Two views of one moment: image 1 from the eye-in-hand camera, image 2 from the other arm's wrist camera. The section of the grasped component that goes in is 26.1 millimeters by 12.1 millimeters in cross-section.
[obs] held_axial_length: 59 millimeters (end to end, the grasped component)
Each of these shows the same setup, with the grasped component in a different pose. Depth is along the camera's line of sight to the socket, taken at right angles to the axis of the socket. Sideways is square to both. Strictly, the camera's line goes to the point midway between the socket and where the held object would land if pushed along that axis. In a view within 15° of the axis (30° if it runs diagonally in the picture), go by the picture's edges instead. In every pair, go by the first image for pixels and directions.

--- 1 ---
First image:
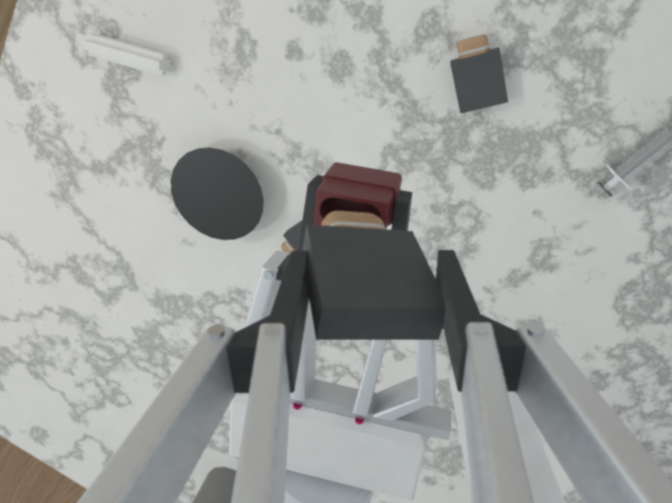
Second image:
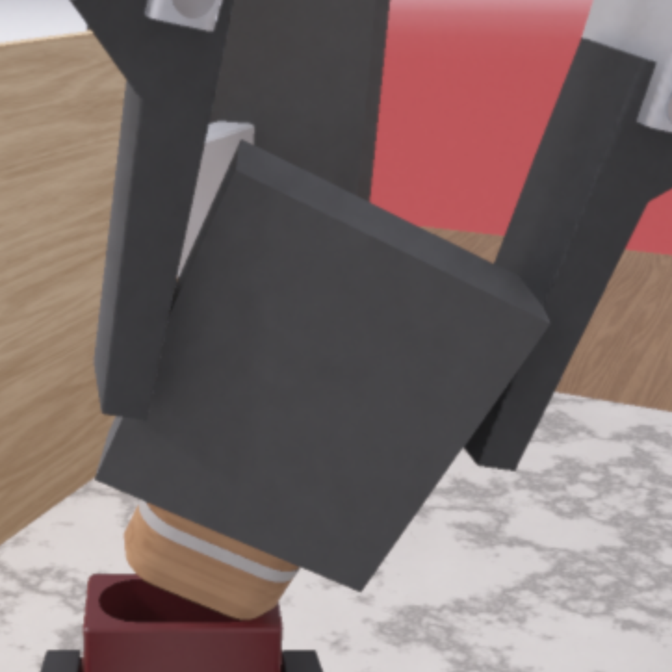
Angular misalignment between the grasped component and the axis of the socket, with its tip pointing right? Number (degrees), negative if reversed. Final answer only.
-24
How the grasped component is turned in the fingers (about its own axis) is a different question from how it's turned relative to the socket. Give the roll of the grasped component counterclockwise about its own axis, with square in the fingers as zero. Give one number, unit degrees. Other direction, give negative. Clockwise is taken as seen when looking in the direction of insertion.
-12

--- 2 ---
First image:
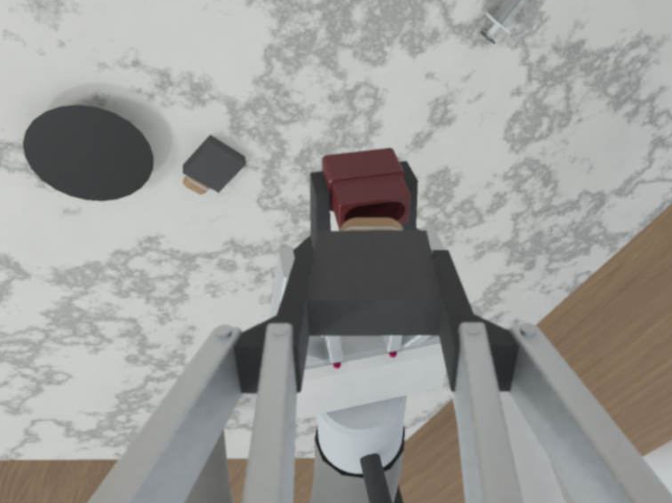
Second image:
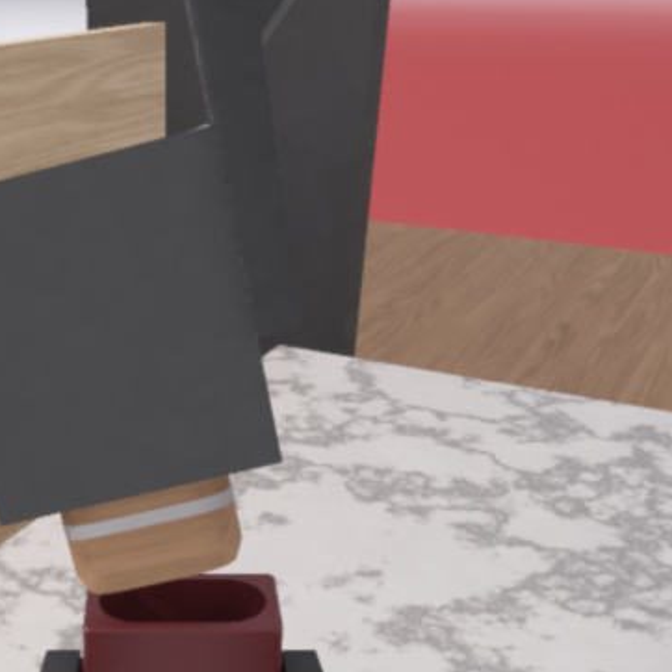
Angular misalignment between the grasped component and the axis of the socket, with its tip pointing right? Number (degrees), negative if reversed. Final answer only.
8
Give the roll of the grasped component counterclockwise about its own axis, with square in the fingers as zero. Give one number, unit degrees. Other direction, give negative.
0
